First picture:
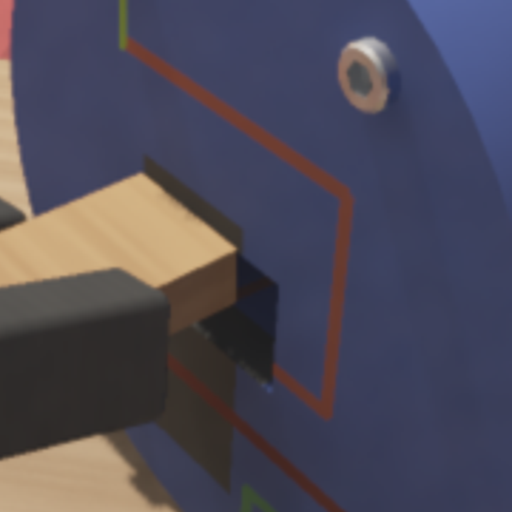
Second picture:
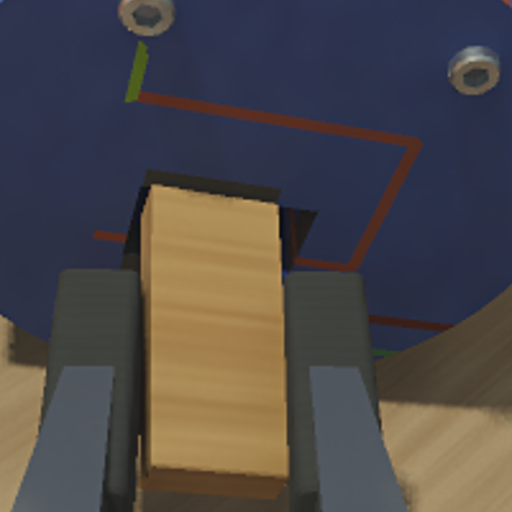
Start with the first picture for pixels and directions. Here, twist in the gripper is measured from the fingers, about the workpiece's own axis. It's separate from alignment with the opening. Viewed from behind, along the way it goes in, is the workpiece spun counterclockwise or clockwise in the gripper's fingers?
clockwise

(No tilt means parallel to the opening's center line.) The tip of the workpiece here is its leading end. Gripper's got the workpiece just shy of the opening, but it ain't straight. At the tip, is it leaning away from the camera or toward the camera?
Toward

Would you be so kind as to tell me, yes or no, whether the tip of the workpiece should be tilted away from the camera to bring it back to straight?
Yes

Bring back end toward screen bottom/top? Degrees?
Toward screen top, 2.6°

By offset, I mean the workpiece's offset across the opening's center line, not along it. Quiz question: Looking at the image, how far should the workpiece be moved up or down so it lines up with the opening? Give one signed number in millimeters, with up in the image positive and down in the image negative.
-5.0 mm

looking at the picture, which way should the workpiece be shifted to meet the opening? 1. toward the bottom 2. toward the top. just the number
1

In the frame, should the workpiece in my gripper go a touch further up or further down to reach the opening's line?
down

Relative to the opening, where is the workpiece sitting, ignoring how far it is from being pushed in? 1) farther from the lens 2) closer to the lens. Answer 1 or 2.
2

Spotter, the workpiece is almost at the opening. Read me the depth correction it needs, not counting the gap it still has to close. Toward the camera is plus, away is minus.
-1.4 mm
